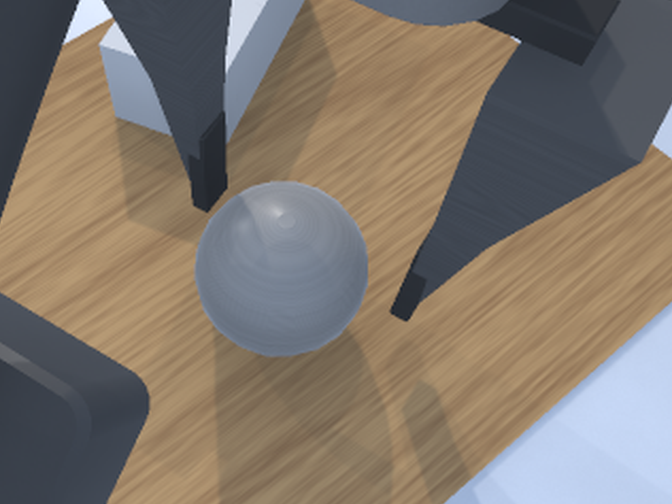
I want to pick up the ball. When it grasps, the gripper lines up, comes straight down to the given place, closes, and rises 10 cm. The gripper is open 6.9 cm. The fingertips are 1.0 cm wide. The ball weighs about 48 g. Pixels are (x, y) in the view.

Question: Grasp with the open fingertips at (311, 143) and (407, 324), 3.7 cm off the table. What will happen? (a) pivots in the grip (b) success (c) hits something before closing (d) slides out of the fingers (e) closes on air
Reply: d
